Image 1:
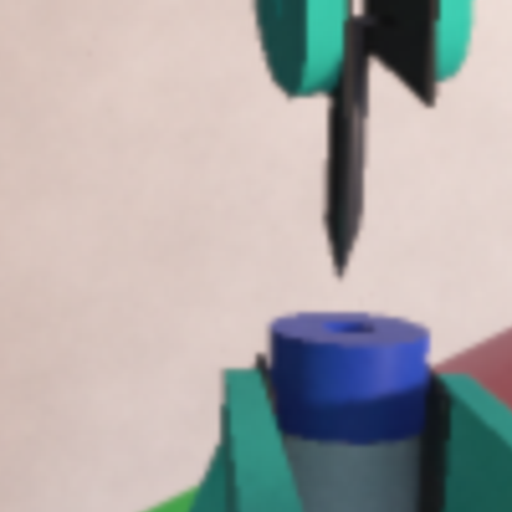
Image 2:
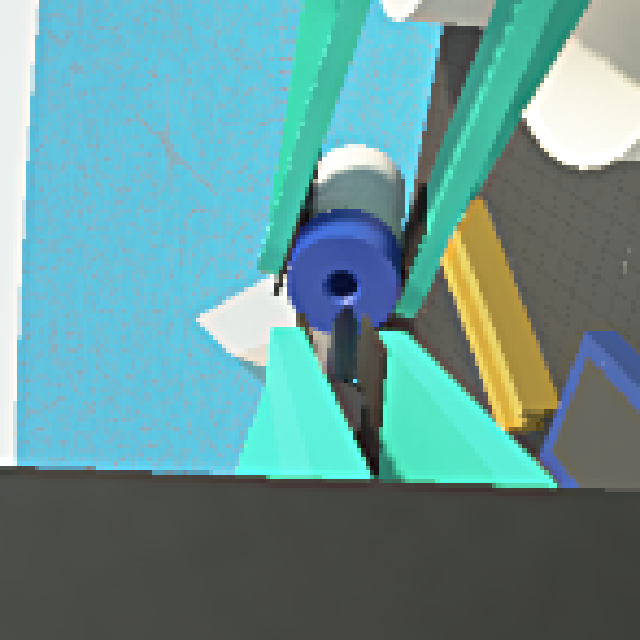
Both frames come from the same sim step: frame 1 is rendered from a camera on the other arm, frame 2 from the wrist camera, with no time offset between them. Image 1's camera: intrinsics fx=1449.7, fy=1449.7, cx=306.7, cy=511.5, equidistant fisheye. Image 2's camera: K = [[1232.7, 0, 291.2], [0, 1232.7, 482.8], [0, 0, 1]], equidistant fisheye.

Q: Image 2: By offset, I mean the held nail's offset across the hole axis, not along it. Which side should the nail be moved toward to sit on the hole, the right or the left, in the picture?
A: left

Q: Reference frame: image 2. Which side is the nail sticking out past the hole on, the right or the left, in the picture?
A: right

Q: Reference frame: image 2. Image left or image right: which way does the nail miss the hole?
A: Image right
